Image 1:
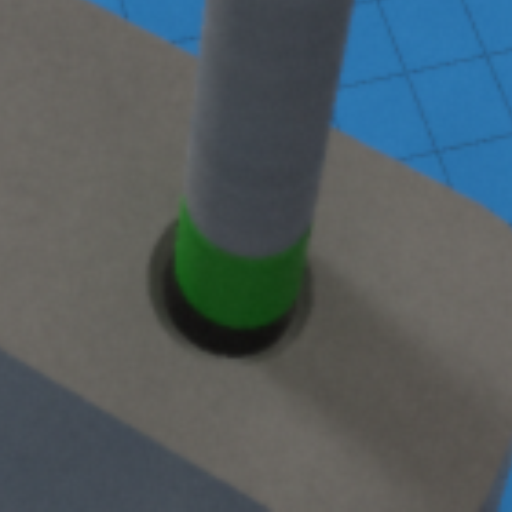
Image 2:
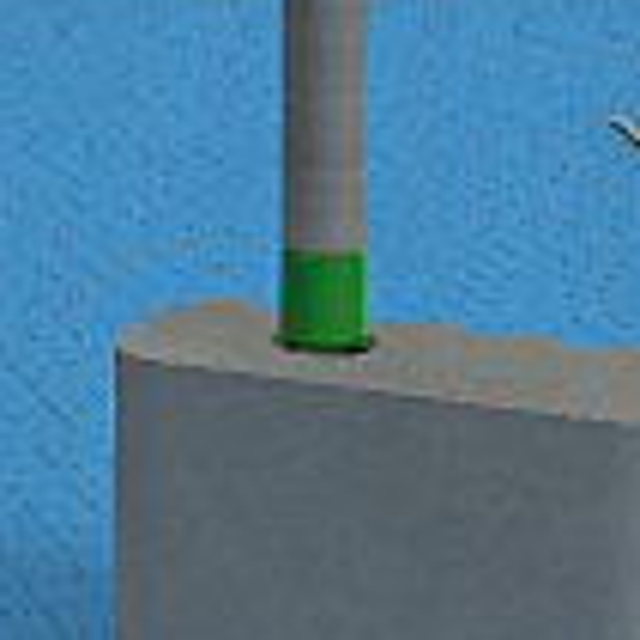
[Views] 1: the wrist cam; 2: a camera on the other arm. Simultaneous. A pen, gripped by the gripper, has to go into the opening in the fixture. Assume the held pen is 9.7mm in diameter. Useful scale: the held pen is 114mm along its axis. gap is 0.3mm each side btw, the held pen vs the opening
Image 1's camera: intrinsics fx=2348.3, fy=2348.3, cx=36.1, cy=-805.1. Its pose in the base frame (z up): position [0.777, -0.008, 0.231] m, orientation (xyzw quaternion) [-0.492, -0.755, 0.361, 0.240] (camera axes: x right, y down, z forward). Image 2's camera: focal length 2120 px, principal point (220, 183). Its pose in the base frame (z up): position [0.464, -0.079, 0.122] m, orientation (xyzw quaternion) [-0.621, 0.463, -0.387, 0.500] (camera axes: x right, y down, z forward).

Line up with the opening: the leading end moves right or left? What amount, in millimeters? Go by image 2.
0 mm
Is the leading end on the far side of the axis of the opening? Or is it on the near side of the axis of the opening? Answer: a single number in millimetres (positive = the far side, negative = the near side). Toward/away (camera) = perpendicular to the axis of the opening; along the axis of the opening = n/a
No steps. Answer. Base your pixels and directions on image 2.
-1
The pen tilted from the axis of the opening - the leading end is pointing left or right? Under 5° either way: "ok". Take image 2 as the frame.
ok
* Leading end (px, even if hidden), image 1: (237, 270)
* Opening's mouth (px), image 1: (230, 282)
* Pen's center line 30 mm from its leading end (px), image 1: (271, 49)
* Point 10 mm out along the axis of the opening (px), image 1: (238, 214)
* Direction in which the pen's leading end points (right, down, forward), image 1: [-0.02, 0.78, 0.62]
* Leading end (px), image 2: (321, 341)
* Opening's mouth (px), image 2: (324, 341)
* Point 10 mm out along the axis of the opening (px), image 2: (327, 254)
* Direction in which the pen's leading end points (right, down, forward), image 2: [0.00, 0.98, 0.20]
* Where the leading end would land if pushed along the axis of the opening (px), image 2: (321, 343)
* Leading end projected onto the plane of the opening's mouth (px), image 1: (237, 271)
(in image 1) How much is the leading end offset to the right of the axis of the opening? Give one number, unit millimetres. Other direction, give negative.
0
